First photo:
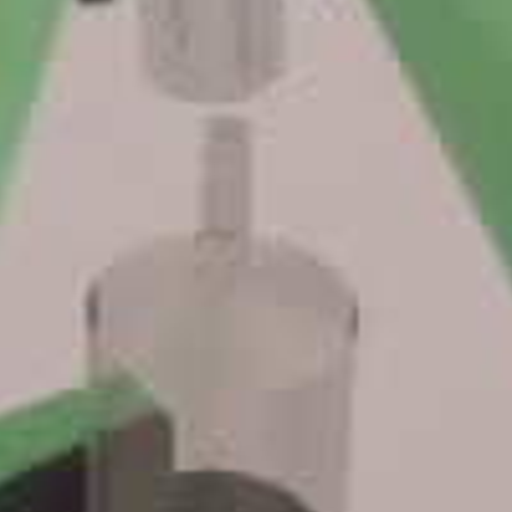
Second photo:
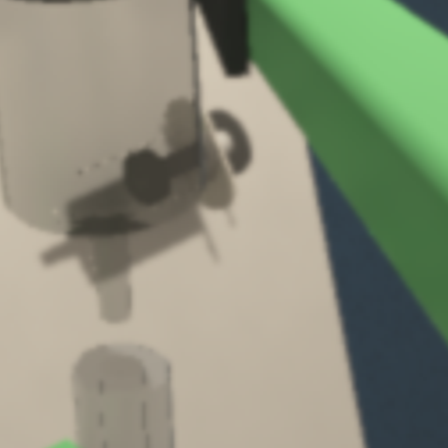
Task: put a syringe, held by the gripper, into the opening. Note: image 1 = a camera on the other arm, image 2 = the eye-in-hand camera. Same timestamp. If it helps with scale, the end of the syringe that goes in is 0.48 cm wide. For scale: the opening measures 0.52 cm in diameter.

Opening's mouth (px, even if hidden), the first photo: (213,65)
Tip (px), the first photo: (228,126)
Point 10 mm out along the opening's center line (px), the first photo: (220,167)
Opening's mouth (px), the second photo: (120,366)
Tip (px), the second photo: (115,313)
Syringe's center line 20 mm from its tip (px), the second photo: (101,160)
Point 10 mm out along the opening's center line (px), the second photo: (116,286)
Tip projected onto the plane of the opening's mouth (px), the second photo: (118,362)
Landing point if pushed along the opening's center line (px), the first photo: (224,62)
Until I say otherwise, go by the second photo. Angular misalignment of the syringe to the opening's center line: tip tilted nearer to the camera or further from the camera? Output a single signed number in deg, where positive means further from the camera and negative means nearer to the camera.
7.4
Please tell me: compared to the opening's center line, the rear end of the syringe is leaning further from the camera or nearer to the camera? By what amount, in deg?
Nearer, 7.4 degrees
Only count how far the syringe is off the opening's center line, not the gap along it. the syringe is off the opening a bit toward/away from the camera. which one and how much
away, 0.9 mm
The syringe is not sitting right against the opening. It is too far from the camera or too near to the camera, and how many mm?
Too far from the camera, by 0.9 mm.
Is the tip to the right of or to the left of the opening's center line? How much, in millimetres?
Left, 0.2 mm
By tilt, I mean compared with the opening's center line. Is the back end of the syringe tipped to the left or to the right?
left
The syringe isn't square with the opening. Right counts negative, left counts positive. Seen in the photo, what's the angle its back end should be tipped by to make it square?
-1.9°
